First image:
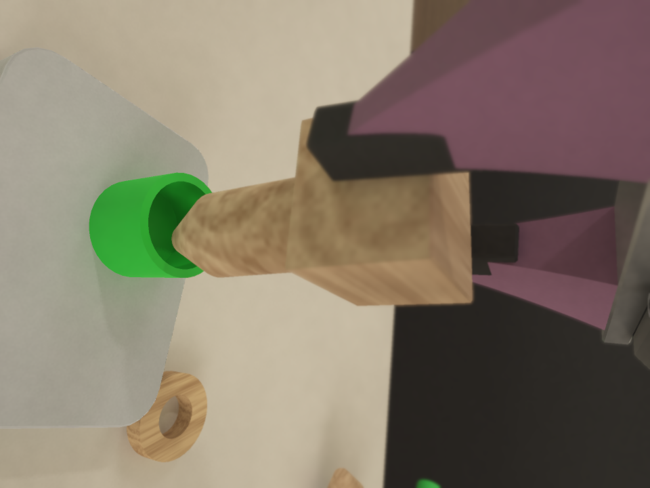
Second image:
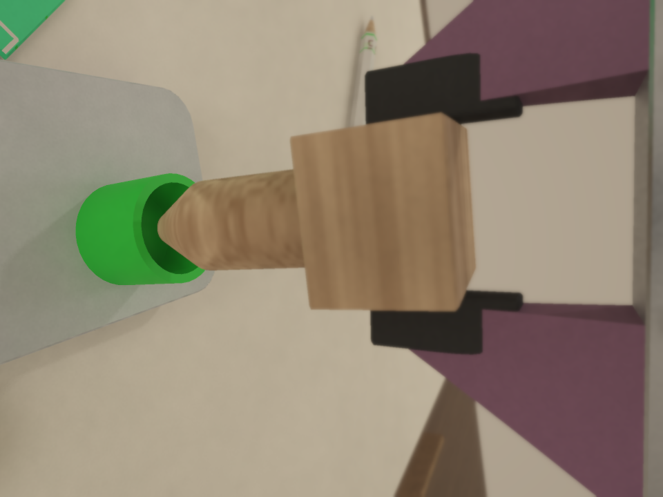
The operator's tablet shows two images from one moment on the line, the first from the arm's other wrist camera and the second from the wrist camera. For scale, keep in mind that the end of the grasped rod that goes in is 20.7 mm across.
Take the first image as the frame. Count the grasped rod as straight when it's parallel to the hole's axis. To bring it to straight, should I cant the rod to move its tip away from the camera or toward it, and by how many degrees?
Tip away from the camera, 3°
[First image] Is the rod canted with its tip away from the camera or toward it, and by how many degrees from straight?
Tip toward the camera, 3°
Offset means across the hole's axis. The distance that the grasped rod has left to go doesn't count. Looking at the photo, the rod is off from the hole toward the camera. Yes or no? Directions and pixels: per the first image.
Yes
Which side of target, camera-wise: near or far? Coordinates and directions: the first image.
Near.
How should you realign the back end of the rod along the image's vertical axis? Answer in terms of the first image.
Tilt it down
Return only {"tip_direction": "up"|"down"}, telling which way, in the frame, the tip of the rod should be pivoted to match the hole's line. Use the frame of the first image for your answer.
{"tip_direction": "up"}
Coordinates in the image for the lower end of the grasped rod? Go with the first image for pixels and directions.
(181, 239)
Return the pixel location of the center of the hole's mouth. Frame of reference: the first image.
(185, 225)
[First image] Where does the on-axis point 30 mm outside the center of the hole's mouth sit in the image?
(277, 218)
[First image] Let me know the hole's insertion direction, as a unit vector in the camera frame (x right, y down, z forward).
[-0.86, 0.03, 0.52]
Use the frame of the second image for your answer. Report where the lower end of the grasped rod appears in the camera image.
(167, 228)
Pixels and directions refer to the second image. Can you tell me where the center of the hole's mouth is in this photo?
(179, 228)
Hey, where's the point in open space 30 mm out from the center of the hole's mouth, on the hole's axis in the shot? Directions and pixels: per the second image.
(279, 217)
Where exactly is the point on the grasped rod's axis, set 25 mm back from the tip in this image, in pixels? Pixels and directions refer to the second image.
(256, 222)
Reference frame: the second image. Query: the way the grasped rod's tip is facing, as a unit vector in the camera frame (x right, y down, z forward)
[-0.92, 0.04, 0.39]
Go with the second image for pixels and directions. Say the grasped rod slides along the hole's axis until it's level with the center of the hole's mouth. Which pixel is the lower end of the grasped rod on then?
(166, 229)
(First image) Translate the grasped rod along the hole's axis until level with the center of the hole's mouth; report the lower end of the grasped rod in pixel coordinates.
(180, 240)
